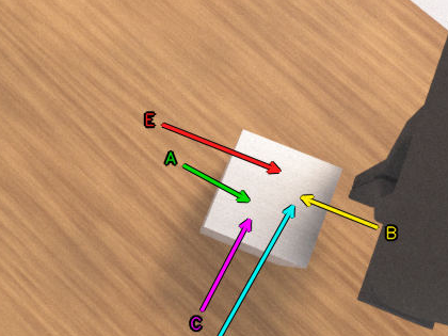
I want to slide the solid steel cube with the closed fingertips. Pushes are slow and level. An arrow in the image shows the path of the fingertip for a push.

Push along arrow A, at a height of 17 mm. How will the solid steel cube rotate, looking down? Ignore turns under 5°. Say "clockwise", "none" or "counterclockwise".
none
